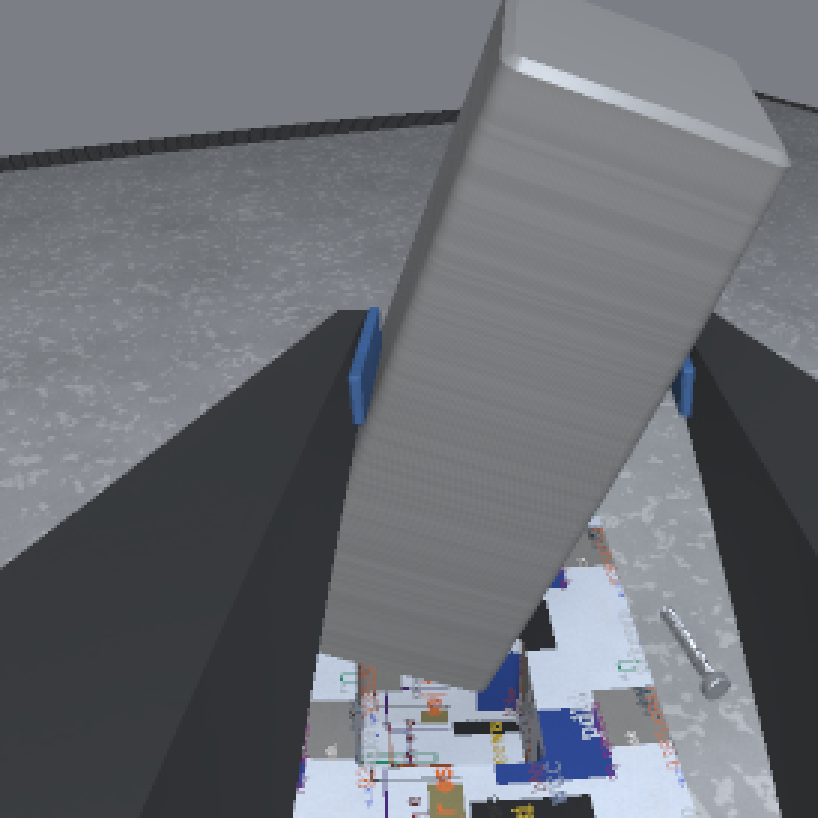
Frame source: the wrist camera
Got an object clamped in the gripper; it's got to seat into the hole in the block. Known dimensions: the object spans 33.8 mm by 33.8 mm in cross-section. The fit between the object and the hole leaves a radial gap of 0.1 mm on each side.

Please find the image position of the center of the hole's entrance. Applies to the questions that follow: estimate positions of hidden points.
(445, 700)
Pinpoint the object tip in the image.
(397, 597)
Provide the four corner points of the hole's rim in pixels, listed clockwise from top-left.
(357, 642), (524, 638), (547, 761), (354, 768)
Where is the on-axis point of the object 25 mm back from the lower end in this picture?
(439, 505)
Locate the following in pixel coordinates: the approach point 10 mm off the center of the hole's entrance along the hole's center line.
(445, 663)
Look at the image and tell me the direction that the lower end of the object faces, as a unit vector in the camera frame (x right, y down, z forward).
[-0.34, 0.82, 0.46]
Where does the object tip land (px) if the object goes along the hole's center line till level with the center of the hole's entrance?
(400, 699)
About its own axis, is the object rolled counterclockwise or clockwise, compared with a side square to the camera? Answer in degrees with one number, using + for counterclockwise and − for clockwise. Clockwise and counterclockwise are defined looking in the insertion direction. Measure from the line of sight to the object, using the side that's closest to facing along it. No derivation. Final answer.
+13
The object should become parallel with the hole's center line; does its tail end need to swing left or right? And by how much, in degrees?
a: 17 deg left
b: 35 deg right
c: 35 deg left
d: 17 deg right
a
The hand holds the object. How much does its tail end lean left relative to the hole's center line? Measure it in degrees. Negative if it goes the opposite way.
-17
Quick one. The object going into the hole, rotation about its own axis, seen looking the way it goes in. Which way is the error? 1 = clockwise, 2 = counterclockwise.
1
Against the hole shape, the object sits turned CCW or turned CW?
CW
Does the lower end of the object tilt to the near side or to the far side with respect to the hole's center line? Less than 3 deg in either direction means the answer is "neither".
far side
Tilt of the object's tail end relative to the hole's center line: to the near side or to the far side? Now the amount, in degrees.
12 deg to the near side
